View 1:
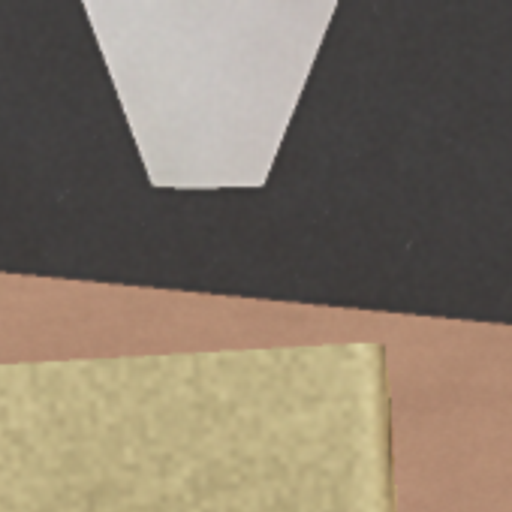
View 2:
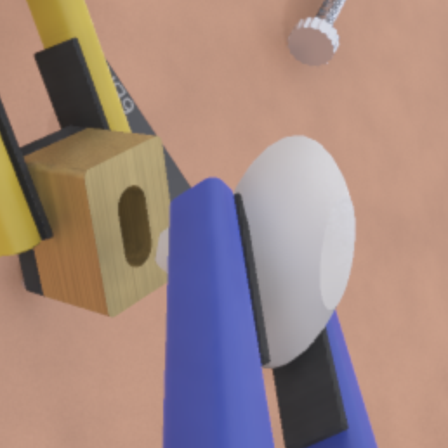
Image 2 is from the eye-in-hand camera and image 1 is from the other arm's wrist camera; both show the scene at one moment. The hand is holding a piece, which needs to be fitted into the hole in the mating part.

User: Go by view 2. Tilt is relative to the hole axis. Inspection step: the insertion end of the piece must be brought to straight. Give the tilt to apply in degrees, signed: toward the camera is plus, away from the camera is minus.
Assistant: 11°
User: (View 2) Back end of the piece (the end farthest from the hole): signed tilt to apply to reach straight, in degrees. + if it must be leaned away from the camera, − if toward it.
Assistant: 11°
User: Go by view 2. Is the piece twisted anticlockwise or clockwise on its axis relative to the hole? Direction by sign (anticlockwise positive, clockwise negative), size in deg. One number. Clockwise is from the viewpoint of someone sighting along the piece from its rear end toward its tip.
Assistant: -34
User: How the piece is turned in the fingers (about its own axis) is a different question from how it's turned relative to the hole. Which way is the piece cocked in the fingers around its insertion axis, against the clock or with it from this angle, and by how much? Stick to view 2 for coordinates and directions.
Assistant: Against the clock, 22°
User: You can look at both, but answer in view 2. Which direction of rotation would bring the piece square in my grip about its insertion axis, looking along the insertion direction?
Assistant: Clockwise
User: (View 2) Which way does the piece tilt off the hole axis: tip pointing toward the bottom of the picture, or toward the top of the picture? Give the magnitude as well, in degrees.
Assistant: 8 degrees down
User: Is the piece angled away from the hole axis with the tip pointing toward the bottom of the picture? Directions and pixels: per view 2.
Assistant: yes
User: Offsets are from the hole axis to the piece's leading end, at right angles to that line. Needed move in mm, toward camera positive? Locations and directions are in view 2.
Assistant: -1.7 mm
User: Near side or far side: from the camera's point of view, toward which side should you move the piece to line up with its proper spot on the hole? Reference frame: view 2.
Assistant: Far side
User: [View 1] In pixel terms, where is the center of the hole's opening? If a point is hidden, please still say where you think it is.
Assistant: (152, 387)
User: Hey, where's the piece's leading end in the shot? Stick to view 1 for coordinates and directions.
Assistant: (208, 185)
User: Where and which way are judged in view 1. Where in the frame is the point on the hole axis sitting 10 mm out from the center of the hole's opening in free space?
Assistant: (137, 157)
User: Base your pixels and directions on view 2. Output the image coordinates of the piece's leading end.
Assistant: (162, 248)
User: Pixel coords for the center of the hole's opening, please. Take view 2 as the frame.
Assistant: (135, 227)
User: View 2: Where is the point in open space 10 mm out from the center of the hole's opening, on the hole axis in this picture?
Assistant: (176, 235)
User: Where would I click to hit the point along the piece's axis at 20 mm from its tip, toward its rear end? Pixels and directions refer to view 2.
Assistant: (244, 250)
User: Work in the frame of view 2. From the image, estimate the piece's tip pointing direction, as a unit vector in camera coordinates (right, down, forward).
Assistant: [-0.61, -0.04, 0.79]
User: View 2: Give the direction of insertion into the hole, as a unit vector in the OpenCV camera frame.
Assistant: [-0.73, -0.20, 0.65]
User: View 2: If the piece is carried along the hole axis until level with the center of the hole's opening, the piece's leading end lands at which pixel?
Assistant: (126, 240)
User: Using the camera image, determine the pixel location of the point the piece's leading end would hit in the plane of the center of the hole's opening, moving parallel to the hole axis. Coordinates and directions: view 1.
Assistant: (220, 386)
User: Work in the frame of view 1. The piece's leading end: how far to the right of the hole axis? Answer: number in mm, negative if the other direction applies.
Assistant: 3.0
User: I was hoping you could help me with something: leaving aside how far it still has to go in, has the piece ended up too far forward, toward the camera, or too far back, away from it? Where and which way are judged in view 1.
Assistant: back
